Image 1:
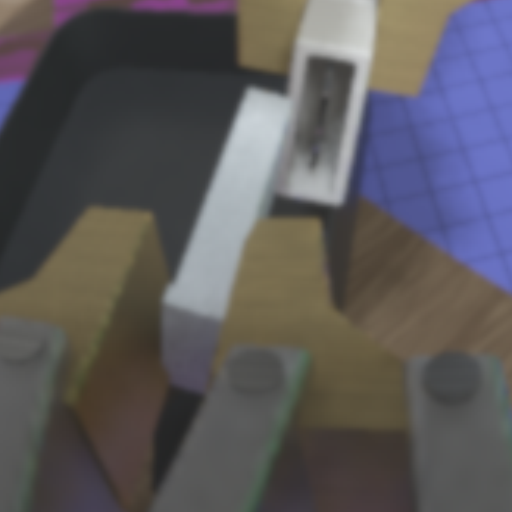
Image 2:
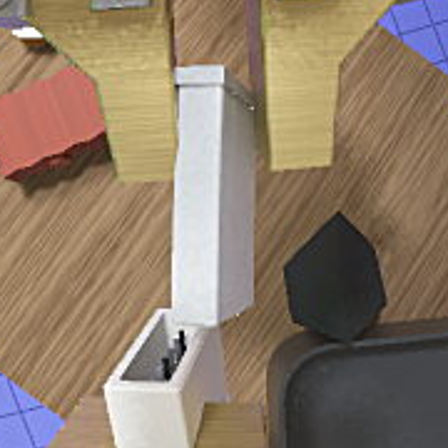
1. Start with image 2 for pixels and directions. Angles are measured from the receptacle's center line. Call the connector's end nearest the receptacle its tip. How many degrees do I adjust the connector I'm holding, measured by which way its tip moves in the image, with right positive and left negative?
8°
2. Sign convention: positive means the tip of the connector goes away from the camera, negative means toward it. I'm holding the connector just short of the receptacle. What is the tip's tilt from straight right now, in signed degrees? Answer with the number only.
-14
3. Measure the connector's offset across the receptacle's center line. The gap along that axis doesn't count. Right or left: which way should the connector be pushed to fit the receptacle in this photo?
It should be pushed to the left.
